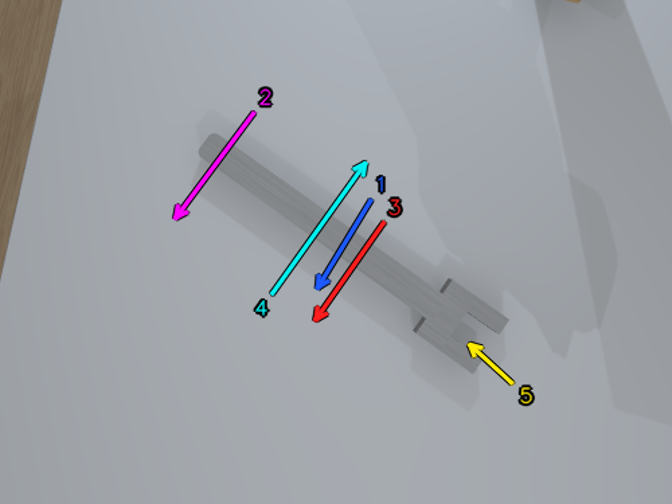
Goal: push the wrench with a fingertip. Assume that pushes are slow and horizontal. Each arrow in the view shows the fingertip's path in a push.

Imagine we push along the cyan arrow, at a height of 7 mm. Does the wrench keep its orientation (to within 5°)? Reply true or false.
false
